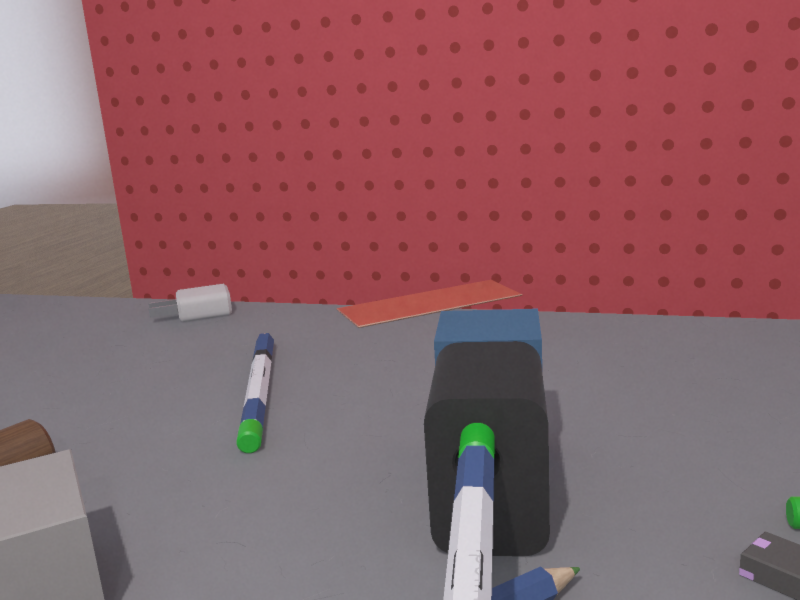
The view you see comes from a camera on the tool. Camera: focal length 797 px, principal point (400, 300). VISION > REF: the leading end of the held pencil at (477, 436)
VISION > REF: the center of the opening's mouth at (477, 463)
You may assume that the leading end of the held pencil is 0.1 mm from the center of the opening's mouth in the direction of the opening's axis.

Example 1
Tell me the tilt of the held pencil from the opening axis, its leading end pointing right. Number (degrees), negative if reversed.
0

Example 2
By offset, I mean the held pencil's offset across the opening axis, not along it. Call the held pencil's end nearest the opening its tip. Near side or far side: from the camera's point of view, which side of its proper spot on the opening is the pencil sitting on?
Near side

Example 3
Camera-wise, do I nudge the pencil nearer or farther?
farther
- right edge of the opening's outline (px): (500, 465)
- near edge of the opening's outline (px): (479, 442)
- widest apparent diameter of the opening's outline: 46 px
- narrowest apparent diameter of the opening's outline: 40 px
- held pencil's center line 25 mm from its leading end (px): (475, 476)
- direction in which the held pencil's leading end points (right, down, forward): [0.12, -0.30, 0.95]
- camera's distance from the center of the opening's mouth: 26.3 cm
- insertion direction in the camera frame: [0.12, -0.30, 0.95]
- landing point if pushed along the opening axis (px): (477, 436)
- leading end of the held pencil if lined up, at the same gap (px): (477, 463)
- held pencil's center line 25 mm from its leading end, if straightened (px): (475, 476)
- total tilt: 0°
